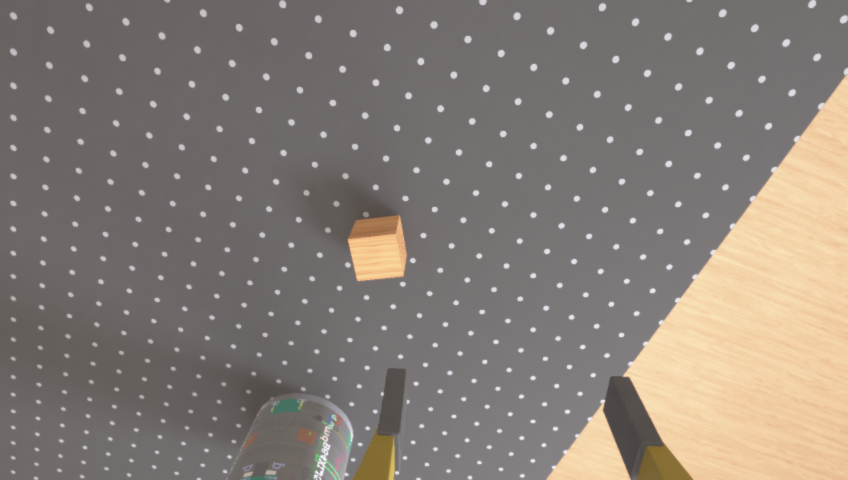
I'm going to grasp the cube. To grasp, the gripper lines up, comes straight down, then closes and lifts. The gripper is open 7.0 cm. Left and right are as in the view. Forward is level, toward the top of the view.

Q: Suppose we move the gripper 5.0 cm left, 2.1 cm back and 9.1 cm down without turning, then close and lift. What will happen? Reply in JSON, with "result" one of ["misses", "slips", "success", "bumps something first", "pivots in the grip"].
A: {"result": "misses"}
